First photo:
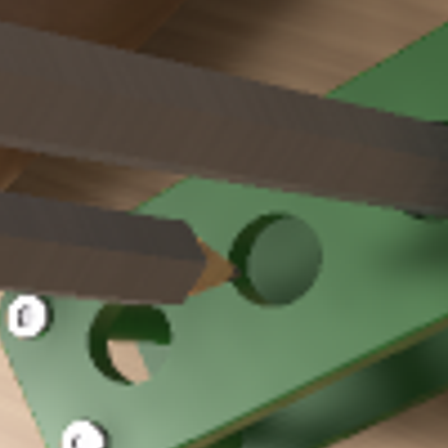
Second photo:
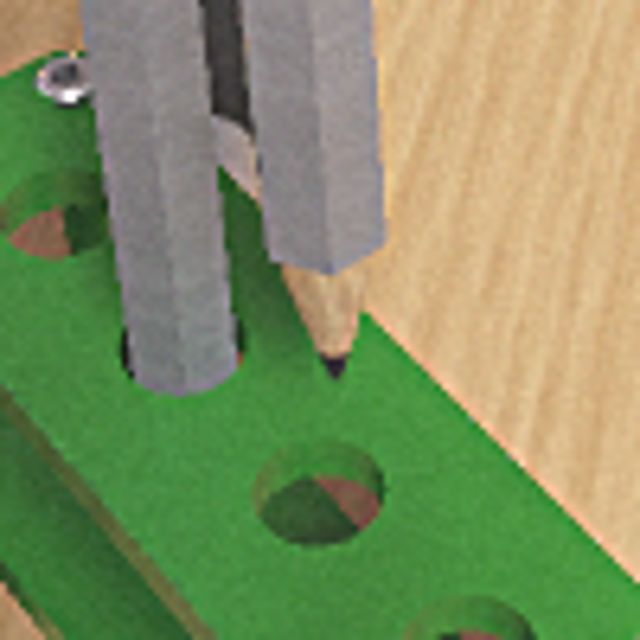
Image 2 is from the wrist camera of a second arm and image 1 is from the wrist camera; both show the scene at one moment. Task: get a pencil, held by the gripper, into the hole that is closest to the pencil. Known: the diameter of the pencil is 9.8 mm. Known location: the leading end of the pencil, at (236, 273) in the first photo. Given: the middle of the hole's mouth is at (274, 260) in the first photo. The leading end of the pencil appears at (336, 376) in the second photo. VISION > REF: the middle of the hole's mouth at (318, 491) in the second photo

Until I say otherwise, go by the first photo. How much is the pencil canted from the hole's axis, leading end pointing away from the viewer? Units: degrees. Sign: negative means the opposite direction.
1
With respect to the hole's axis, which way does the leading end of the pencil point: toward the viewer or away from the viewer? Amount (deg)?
1° away
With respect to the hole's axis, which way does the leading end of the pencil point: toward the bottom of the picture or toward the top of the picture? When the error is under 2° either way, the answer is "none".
none
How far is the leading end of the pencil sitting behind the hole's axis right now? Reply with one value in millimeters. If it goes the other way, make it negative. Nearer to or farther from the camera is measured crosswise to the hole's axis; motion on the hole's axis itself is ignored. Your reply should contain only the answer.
-1.8
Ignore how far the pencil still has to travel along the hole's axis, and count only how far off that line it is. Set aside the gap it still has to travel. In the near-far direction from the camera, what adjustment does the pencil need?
Move it farther from the camera.
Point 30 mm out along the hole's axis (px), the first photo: (139, 244)
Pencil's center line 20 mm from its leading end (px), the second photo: (321, 195)
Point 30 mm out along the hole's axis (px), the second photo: (300, 236)
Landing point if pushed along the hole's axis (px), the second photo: (342, 472)
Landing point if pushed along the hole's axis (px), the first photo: (287, 278)
